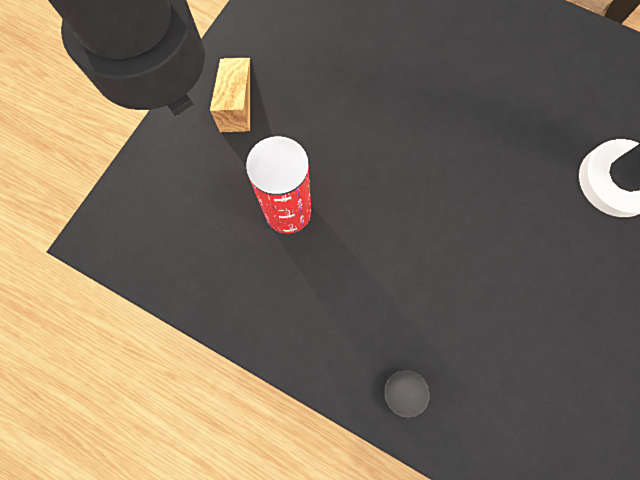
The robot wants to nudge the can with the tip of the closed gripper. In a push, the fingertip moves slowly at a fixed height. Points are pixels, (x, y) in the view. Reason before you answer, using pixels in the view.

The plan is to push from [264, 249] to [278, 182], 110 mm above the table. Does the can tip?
Center of mass: [283, 192]
The push is 110 mm up, and the edge of the base is 26 mm past the center of mass.
Tipping takes table friction over about 0.2, and most tables have more.
Answer: Yes.
